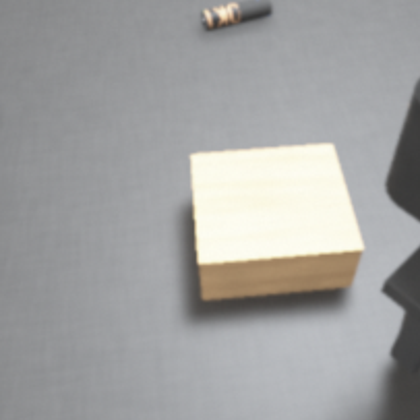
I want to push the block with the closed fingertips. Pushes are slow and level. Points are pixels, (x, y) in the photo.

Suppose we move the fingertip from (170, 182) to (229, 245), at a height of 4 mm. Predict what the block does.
It slides, and turns counterclockwise by about 20° (seen from above).
